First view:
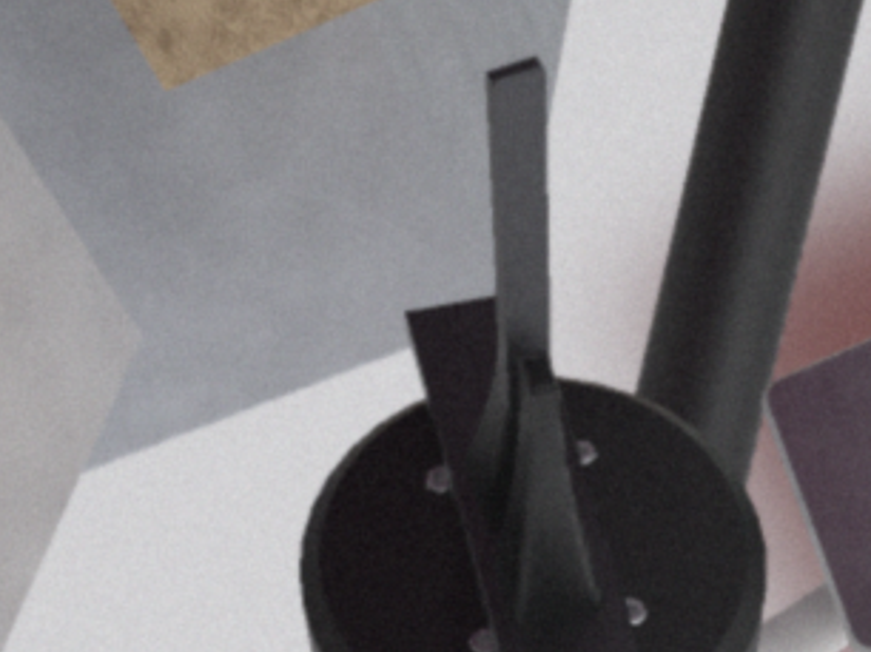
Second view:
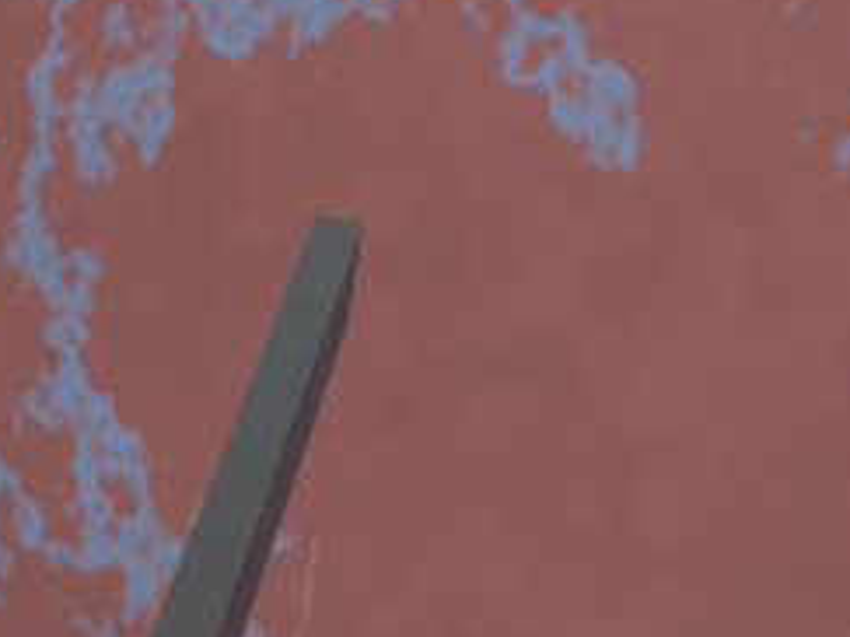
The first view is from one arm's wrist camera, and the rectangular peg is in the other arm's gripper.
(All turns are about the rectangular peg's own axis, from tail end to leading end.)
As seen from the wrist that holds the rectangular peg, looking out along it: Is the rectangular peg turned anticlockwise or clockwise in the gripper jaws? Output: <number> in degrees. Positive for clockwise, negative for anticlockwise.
11
